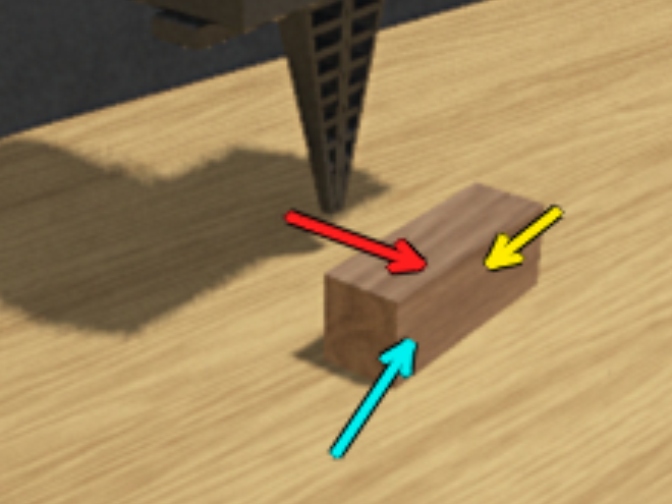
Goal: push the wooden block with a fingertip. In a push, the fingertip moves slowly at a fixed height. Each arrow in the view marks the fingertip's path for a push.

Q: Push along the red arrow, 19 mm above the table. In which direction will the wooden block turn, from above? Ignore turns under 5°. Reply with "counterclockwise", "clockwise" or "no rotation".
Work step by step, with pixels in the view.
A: The push goes from (290, 217) to (419, 264).
In the view, it goes mostly right.
The center of mass is at (437, 279). Projected to the push's height, it's at (438, 259).
The push's line passes below the center of mass.
Pushing right, below the center of mass, turns it counterclockwise.
Answer: counterclockwise
